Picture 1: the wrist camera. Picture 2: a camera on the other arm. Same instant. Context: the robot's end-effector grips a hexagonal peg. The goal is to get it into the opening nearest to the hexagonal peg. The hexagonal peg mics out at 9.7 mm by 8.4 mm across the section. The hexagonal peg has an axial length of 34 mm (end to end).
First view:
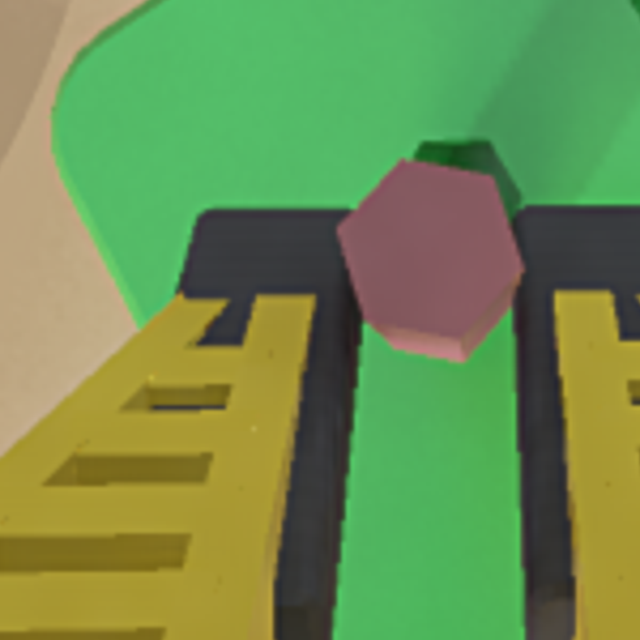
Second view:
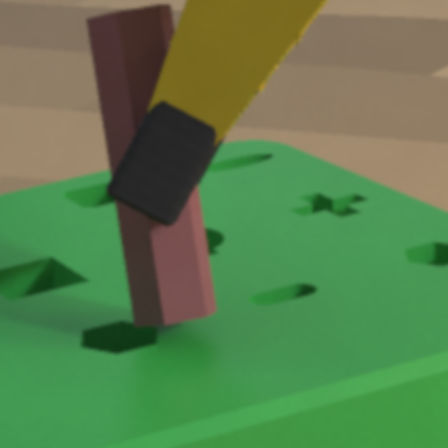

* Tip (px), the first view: [442, 295]
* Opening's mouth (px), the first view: [455, 200]
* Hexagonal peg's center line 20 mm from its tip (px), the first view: [435, 271]
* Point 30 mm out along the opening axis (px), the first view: [299, 199]
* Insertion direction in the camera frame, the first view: [0.23, 0.13, 0.96]
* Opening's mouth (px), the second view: [119, 337]
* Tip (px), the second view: [175, 318]
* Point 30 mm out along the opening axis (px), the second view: [102, 79]
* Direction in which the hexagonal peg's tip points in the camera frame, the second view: [0.17, 0.98, 0.14]
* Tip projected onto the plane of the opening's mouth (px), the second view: [176, 336]
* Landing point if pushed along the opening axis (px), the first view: [450, 293]
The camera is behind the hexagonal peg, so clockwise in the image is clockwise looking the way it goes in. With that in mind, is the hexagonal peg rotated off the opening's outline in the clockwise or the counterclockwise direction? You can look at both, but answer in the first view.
It's rotated off in the clockwise direction.
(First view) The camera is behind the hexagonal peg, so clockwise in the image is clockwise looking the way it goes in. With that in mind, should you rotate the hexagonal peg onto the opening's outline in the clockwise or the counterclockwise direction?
Rotate it in the counterclockwise direction.
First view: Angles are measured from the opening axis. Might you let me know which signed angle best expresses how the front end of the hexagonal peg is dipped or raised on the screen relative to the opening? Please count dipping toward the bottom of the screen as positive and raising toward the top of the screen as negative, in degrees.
+5°
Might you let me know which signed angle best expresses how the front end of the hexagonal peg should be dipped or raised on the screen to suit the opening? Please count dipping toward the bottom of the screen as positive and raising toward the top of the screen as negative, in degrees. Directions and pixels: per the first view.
-5°
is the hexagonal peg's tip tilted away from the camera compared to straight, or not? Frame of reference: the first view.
yes
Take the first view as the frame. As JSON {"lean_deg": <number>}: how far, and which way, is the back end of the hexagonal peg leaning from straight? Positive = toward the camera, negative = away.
{"lean_deg": 16}
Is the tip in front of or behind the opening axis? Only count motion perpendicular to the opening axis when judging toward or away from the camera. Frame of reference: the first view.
Behind
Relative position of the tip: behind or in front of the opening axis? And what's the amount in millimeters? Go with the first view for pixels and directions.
Behind, 1 mm
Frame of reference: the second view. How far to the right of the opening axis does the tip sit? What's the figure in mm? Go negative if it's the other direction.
6
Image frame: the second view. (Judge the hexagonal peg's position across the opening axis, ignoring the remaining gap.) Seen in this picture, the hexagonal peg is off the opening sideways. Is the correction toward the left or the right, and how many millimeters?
Toward the left, 6 mm
